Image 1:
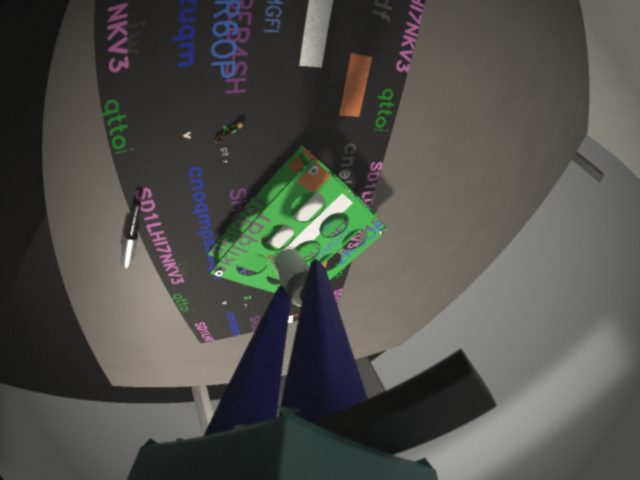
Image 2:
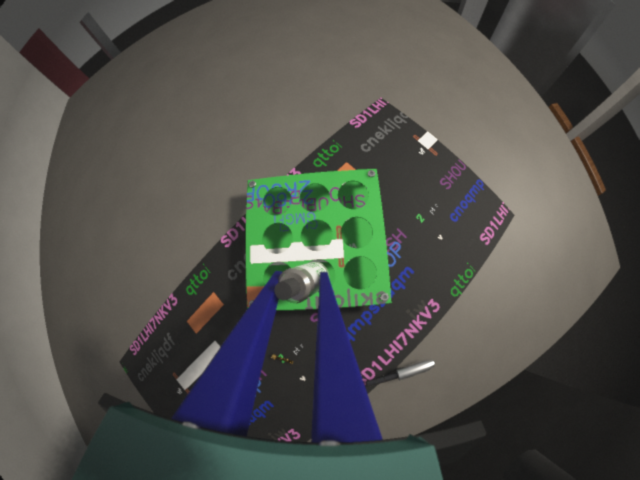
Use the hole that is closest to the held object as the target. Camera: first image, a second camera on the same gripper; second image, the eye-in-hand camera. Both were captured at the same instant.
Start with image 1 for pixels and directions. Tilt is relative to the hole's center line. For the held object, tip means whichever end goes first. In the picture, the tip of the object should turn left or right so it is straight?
right
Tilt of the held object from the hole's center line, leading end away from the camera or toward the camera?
Away
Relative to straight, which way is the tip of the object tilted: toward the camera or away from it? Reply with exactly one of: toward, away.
away
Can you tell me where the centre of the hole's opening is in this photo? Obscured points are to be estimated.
(278, 238)
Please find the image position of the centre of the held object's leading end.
(284, 257)
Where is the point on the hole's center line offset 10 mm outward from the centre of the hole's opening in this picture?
(281, 247)
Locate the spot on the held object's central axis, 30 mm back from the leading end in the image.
(299, 281)
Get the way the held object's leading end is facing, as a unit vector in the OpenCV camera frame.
[-0.43, -0.43, 0.79]
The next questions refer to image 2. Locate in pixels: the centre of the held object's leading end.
(316, 275)
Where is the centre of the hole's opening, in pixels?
(318, 275)
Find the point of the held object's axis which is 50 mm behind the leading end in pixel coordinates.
(287, 288)
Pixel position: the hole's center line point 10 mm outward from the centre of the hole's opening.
(317, 274)
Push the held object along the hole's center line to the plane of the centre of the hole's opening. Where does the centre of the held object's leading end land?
(318, 277)
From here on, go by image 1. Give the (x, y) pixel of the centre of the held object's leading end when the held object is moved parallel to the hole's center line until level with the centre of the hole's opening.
(276, 237)
